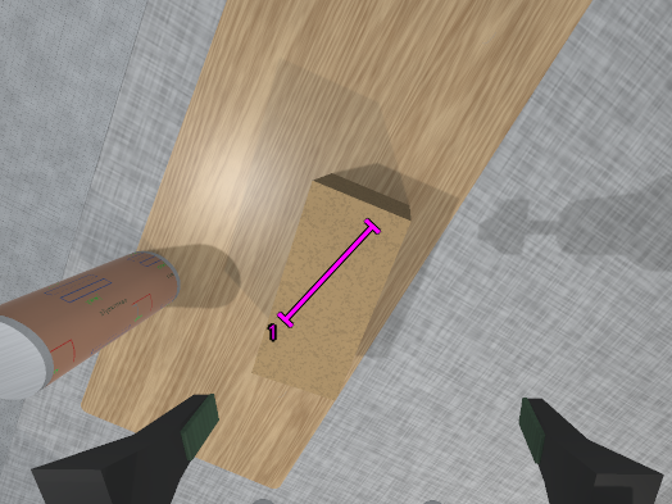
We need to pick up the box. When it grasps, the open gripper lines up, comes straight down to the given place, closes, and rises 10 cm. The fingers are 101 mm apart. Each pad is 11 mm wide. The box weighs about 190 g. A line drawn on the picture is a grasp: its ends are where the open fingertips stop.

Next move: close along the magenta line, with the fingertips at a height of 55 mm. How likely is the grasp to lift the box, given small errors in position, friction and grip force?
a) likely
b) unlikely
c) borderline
b
